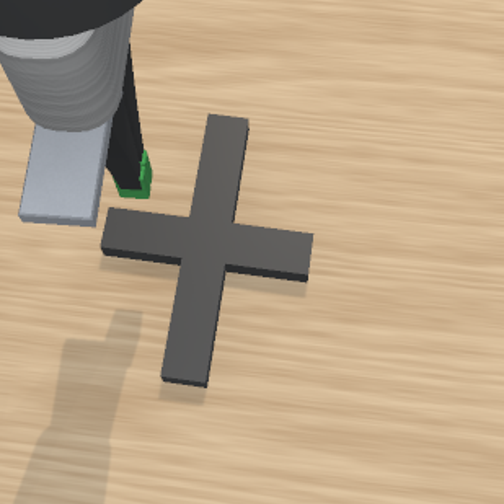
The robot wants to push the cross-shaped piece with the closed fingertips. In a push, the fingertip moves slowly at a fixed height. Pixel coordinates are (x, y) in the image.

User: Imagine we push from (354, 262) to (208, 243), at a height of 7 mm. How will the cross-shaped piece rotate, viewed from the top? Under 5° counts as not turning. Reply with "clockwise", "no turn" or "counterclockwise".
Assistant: no turn

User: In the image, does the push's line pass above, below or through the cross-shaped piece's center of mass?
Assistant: Through it

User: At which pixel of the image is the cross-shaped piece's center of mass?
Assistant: (207, 244)

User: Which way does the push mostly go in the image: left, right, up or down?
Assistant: left
